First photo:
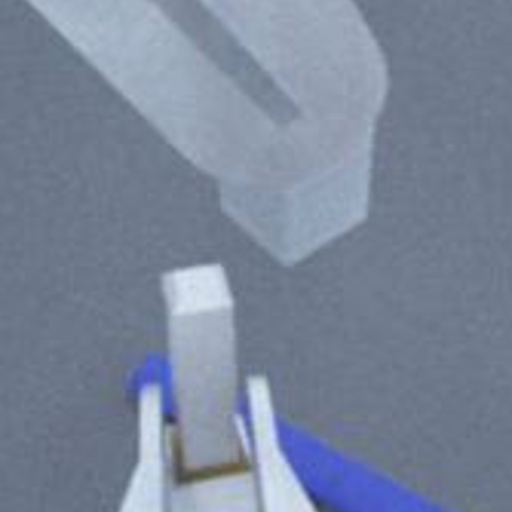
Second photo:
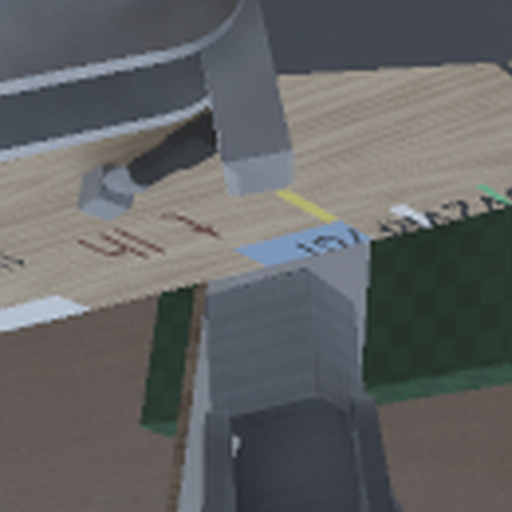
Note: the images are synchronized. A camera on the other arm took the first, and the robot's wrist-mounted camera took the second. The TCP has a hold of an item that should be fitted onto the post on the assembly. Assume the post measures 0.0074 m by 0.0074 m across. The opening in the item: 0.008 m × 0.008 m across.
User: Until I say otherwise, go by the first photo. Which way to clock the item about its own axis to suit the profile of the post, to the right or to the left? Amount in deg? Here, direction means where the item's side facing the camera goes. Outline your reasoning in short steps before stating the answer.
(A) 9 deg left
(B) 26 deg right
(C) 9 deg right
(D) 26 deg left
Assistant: Across its leading end, its midline runs from (250, 236) to (332, 187)
Matched to the post, that would run from (240, 220) to (344, 202)
So it's rolled about 26° to the right
So: D
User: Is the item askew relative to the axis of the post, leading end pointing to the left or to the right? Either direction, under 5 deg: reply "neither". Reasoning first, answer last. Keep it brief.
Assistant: Leading end at (292, 211)
10 mm back along its center line: (294, 151)
If it were straight, that would be at (292, 144)
The difference has a component of 0.6 px to the right
At about 8.69 px/mm, that's 0.6 / 8.69 = 0.1 mm
Its tail end leans asin(0.1 / 10) = 1° that way, so its leading end points to the left
So: neither
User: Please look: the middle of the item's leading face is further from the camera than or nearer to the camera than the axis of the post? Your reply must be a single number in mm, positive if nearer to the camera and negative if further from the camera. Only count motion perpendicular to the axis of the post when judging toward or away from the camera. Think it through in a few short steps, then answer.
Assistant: The first photo: leading end at (292, 211), post at (196, 282)
The second photo: leading end at (280, 298), post at (261, 182)
Let g be the gap along the axis, d the offset away from the first photo's camera, and s the offset to the right in the first photo
s ≈ 12.0 mm
In the first photo it looks 7.6 mm out along the axis: 0.74 g + 0.67 d - 0.04 s = 7.6
In the second photo it looks -0.6 mm across the axis (right is positive): 0.97 d - 0.25 s = -0.6
Solving: g = 8.7 mm, d = 2.5 mm
So: -2.5
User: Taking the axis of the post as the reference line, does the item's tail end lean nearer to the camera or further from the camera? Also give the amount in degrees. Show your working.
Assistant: If it were straight, the item would be seen about 51° from end-on
It's seen about 44° from end-on
Its tail end leans 51 - 44 = 7° nearer to the camera, so its leading end points further from the camera
So: nearer, 7 deg
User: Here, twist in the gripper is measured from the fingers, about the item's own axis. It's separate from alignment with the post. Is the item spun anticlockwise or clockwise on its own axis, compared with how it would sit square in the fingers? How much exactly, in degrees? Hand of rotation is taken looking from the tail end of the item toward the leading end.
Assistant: anticlockwise, 26 deg
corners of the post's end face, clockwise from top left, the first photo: (173, 272), (212, 265), (220, 292), (180, 299)
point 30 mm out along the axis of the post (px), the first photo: (183, 76)
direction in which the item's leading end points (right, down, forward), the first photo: [0.03, 0.76, 0.65]
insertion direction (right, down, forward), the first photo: [0.04, 0.83, 0.56]
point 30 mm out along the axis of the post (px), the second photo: (319, 455)
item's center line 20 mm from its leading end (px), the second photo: (294, 478)
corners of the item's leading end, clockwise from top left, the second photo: (201, 295), (306, 265), (357, 302), (257, 329)
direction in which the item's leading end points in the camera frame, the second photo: [-0.10, -0.84, 0.53]
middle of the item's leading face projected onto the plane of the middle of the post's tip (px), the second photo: (266, 228)
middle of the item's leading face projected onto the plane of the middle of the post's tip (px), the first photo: (292, 266)
